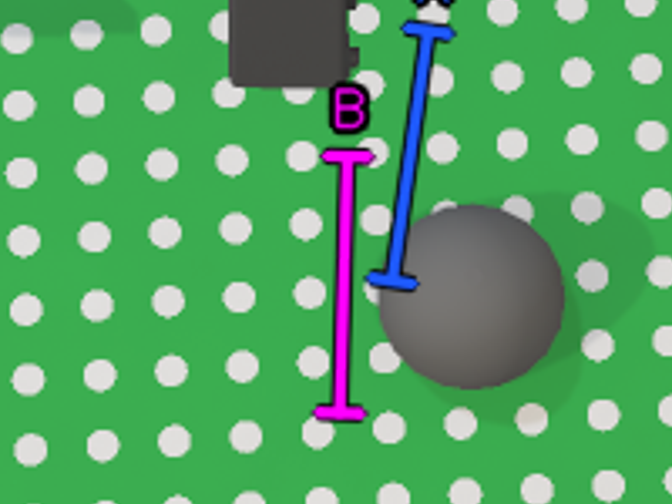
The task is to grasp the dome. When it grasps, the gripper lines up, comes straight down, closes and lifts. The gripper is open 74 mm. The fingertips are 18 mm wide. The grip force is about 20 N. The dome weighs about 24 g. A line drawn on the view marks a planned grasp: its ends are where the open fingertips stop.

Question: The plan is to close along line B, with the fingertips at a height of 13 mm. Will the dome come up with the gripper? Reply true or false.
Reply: false
